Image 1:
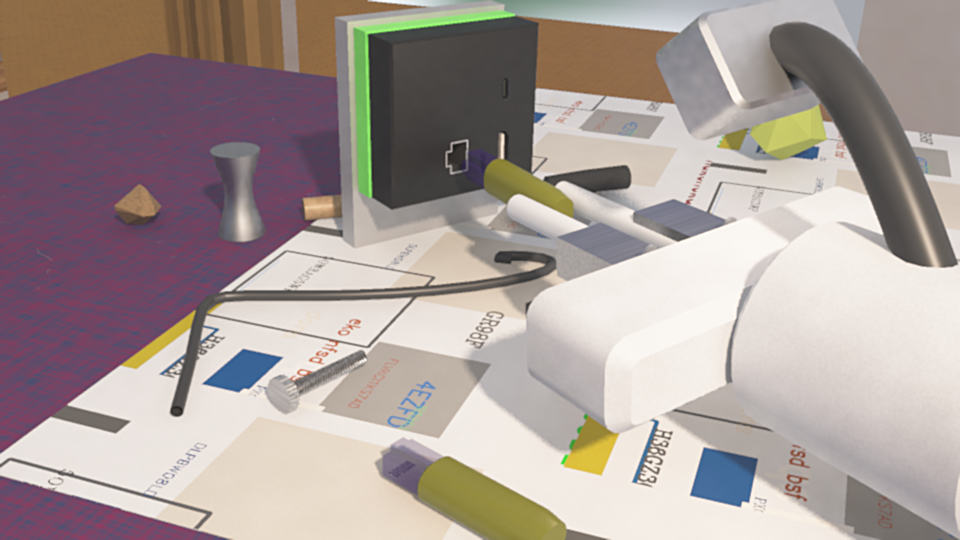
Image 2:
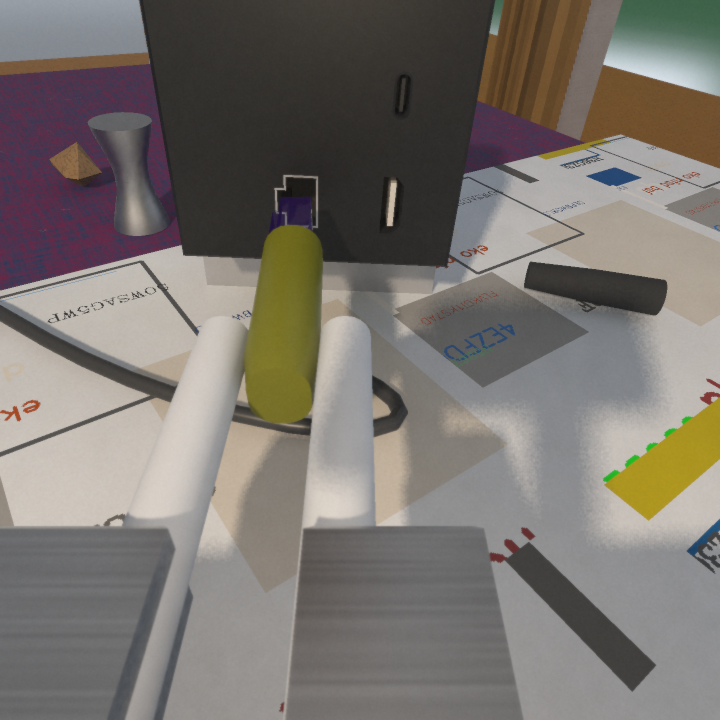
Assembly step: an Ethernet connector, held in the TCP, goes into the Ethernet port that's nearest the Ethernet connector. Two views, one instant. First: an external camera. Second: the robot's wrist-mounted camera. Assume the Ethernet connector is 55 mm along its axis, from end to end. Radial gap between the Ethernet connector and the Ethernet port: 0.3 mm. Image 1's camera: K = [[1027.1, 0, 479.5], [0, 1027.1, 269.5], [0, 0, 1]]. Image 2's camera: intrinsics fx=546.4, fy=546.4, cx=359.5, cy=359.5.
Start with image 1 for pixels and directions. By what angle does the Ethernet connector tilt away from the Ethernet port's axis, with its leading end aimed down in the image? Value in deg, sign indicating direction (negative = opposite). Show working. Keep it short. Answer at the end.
Leading end at [473, 163]
50 mm back along its center line: [553, 209]
If it were straight, that would be at [551, 202]
The difference has a component of 5.0 px down in the image
At about 2.77 px/mm, that's 5.0 / 2.77 = 1.8 mm
Its tail end leans asin(1.8 / 50) = 2° that way, so its leading end points up in the image
Answer: -2

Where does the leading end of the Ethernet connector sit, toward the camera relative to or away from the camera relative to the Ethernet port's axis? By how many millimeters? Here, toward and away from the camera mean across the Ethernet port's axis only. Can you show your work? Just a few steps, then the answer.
Image 1: leading end at [473, 163], Ethernet port at [459, 156]
Image 2: leading end at [297, 219], Ethernet port at [301, 202]
Let g be the gap along the axis, d the offset away from image 1's camera, and s the offset downward in image 1
s ≈ -0.1 mm
In image 1 it looks 6.1 mm out along the axis: 0.62 g + 0.78 d = 6.1
In image 2 it looks -0.1 mm across the axis (right is positive): 0.93 d - 0.37 s = -0.1
Solving: g = 10.0 mm, d = -0.1 mm
Answer: Toward, 0.1 mm

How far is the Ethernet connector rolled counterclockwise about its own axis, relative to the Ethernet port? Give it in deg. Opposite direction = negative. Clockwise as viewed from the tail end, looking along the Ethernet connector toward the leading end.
3

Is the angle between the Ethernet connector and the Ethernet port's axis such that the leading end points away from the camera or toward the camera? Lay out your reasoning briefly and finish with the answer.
Leading end at [473, 163]
50 mm back along its center line: [553, 209]
If it were straight, that would be at [551, 202]
The difference has a component of 4.8 px away from the camera
At about 1.98 px/mm, that's 4.8 / 1.98 = 2.4 mm
Its tail end leans asin(2.4 / 50) = 3° that way, so its leading end points toward the camera
Answer: Toward
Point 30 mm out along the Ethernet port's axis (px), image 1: [502, 178]
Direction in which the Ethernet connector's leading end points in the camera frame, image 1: [-0.59, -0.40, 0.70]
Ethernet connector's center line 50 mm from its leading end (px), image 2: [281, 373]
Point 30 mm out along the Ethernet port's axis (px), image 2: [290, 265]
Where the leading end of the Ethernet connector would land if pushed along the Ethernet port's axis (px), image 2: [301, 201]
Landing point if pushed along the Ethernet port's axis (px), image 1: [459, 156]
